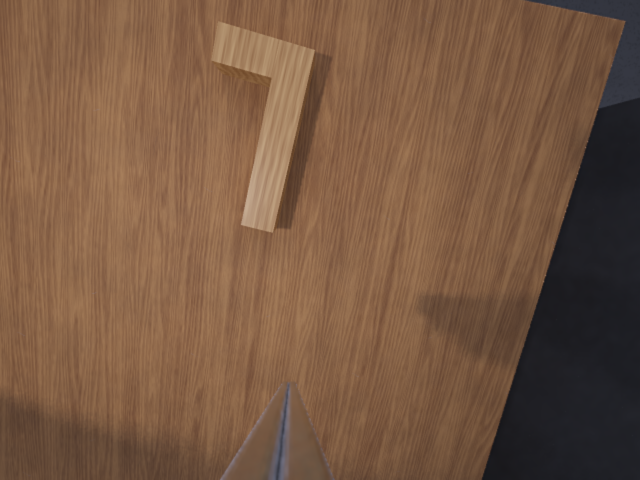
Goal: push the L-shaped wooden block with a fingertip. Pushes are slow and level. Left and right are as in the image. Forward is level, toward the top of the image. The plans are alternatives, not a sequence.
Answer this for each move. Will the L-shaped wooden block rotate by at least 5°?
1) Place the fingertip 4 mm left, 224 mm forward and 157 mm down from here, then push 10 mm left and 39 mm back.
No.
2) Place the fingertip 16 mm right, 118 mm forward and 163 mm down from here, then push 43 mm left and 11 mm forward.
Yes.
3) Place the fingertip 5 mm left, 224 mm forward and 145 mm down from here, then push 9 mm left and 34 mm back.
No.
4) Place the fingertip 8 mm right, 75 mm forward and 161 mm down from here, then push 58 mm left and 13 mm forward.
Yes.
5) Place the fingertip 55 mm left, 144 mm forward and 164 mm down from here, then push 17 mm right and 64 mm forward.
Yes.
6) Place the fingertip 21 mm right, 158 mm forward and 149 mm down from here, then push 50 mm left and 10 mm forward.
Yes.
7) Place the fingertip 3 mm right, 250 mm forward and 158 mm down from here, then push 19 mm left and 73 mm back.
No.
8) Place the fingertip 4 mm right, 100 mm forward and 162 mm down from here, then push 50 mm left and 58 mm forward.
Yes.
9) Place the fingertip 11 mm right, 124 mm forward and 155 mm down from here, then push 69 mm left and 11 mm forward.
Yes.
